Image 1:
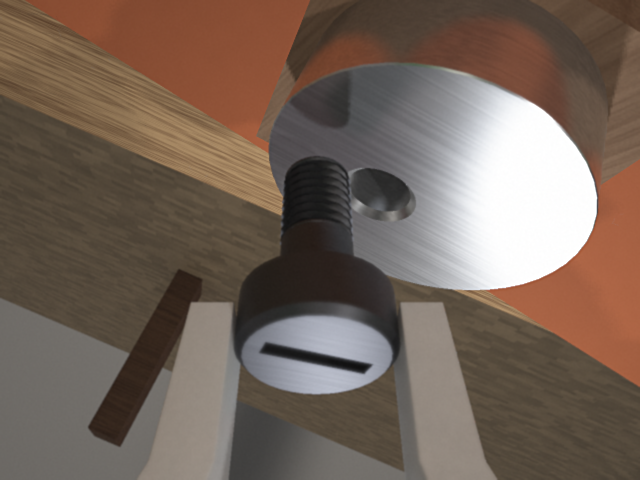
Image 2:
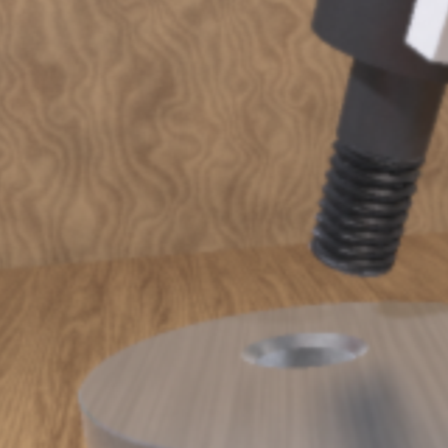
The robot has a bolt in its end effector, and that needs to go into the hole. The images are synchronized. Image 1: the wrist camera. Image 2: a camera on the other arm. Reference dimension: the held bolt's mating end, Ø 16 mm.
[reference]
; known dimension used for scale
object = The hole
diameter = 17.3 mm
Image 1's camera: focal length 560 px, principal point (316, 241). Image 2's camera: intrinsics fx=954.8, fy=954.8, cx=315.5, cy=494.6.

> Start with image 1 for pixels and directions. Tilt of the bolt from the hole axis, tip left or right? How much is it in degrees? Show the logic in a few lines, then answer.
Tip at (316, 180)
30 mm back along its center line: (316, 278)
If it were straight, that would be at (268, 283)
The difference has a component of 43.1 px right
At about 4.83 px/mm, that's 43.1 / 4.83 = 8.9 mm
Its rear end leans asin(8.9 / 30) = 17° that way, so its tip points left
Answer: 17° left
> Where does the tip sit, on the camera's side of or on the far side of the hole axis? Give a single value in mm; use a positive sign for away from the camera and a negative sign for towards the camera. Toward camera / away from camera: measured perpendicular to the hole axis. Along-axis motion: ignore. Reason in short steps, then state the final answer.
Image 1: tip at (316, 180), hole at (376, 196)
Image 2: tip at (351, 257), hole at (304, 349)
Let g be the gap along the axis, d the offset away from image 1's camera, and s the offset to the right in image 1
s ≈ -15.5 mm
In image 1 it looks 1.4 mm out along the axis: 0.79 g + 0.61 d + 0.04 s = 1.4
In image 2 it looks 9.3 mm across the axis (right is positive): -0.99 d + 0.15 s = 9.3
Solving: g = 11.6 mm, d = -11.7 mm
Answer: -11.7
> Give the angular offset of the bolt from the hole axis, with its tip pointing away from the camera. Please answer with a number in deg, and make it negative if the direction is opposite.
13
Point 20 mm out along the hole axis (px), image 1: (354, 255)
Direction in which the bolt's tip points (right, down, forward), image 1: [0.00, -0.74, 0.67]
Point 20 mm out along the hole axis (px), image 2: (297, 226)
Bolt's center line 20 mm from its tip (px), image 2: (380, 147)
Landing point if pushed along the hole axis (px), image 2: (353, 321)
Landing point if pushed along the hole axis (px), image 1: (332, 146)
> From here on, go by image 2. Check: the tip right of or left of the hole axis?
Right
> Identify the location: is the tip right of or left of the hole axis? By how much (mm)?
8.8 mm right
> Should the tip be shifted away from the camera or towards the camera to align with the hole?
Towards
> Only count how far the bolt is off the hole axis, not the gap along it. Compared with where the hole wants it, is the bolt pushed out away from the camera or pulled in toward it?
Pushed out
